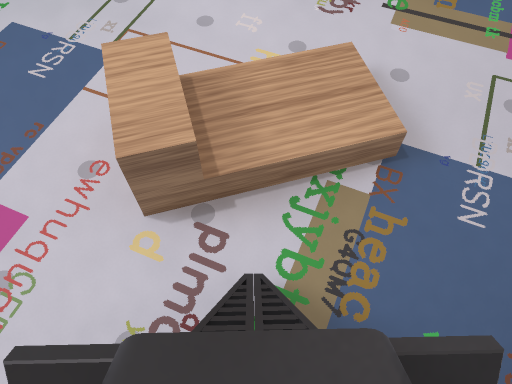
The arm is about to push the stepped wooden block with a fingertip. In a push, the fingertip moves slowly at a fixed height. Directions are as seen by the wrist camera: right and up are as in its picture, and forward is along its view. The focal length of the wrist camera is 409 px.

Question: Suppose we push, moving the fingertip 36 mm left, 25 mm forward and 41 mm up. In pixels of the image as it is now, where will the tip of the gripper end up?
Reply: [166, 165]

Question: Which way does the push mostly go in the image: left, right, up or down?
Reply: up

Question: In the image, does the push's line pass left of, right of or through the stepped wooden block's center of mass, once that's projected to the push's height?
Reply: Left of it

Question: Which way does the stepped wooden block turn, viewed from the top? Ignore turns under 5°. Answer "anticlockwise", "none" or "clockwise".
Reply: clockwise

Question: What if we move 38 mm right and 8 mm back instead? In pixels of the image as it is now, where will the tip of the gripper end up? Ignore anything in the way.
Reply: [369, 285]

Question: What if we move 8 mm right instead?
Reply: [276, 280]

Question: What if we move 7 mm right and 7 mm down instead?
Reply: [272, 299]
